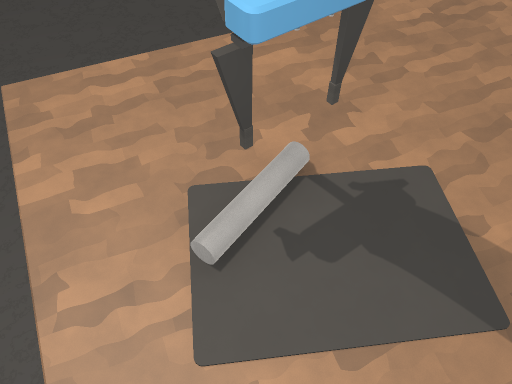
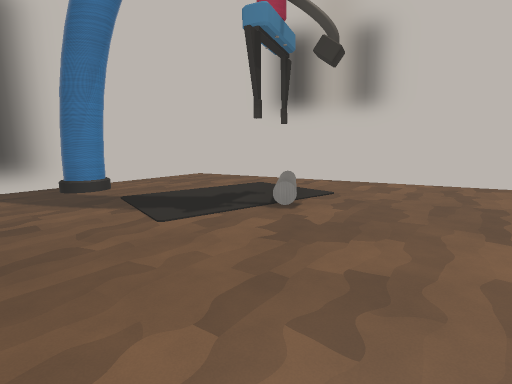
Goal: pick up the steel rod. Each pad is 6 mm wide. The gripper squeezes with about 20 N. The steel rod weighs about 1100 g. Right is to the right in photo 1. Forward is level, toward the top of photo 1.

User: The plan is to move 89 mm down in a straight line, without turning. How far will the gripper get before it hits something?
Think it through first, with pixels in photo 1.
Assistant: Path of the gripper's tip: (291, 122) to (285, 184)
Height above the table: 114 mm to 25 mm
After 83 mm, a finger hits the steel rod at (242, 201).
Answer: About 83 mm
